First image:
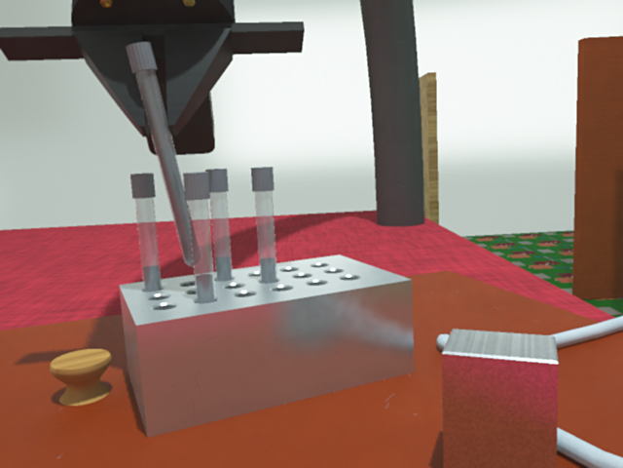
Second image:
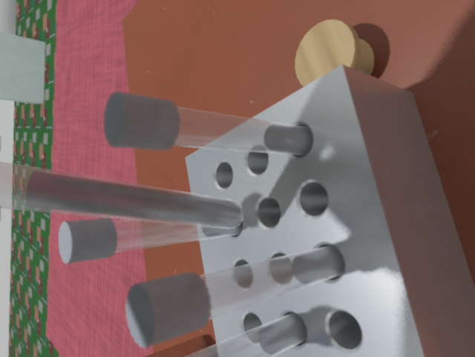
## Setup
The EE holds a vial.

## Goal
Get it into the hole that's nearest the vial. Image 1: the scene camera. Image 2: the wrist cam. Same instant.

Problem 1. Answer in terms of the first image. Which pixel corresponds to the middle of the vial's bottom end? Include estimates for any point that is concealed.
[195, 266]
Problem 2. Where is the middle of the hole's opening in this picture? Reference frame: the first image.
[197, 291]
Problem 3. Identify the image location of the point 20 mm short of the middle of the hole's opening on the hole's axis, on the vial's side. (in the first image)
[193, 247]
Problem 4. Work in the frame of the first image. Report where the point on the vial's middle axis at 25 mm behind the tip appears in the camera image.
[181, 212]
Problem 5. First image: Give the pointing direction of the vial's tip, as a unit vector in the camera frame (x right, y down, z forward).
[0.21, 0.96, 0.18]
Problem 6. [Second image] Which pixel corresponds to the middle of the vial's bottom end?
[239, 215]
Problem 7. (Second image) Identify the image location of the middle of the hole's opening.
[267, 212]
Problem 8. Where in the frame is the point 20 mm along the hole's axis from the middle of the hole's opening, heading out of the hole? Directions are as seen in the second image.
[217, 217]
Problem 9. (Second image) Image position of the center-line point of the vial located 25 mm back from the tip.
[163, 205]
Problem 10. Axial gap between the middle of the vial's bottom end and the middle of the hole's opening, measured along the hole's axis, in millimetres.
11.7 mm
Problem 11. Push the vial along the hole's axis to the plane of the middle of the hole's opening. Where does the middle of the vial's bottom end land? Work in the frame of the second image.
[267, 212]
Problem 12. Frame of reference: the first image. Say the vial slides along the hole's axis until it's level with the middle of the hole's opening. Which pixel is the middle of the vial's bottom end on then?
[197, 291]
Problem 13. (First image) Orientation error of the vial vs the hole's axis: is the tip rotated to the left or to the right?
right
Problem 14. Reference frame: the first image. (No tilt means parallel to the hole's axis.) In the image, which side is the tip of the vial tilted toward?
Right
